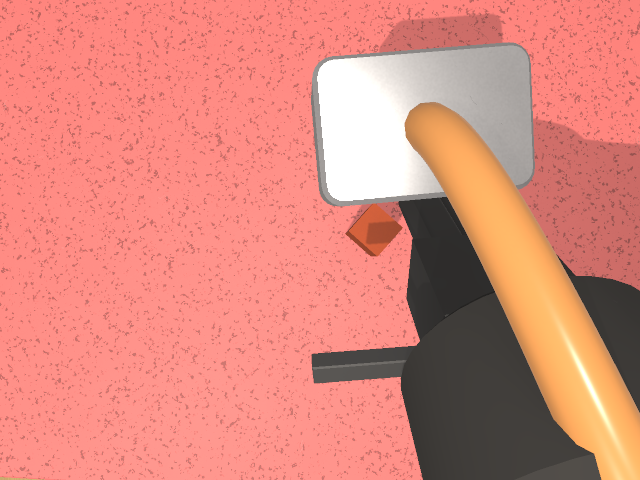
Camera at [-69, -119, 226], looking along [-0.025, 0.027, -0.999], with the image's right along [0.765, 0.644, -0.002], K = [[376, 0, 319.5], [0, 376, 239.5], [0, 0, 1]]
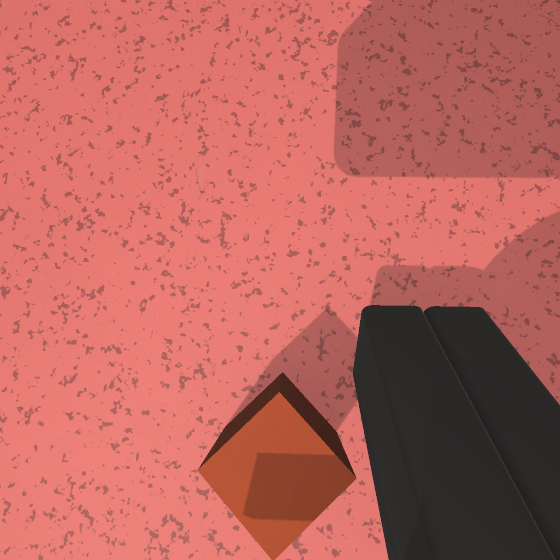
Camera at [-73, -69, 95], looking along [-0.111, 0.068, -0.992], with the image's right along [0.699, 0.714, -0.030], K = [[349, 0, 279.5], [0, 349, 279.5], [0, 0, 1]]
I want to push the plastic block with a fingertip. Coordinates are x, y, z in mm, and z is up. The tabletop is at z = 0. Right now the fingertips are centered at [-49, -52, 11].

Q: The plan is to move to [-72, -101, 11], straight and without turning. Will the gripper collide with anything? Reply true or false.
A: true

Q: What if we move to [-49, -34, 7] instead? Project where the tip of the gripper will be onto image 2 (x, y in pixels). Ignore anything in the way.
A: [457, 290]
